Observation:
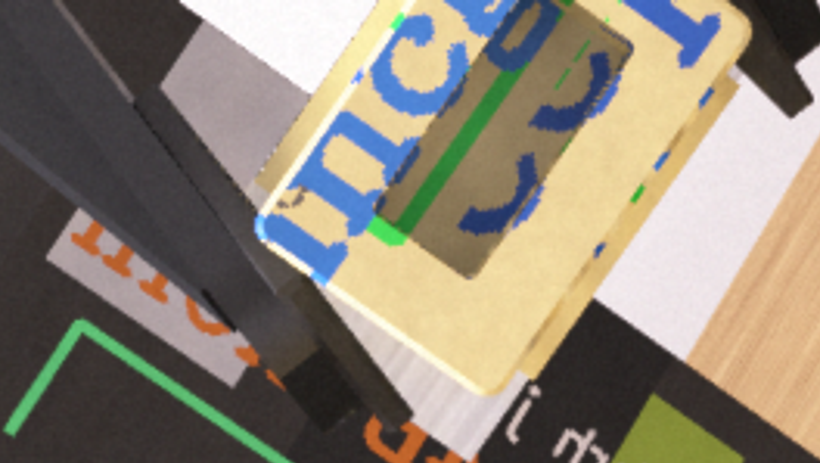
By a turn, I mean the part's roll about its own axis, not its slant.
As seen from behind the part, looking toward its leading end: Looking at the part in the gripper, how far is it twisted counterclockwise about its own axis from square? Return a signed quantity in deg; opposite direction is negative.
-17
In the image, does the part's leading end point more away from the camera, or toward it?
toward
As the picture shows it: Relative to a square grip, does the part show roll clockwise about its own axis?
no
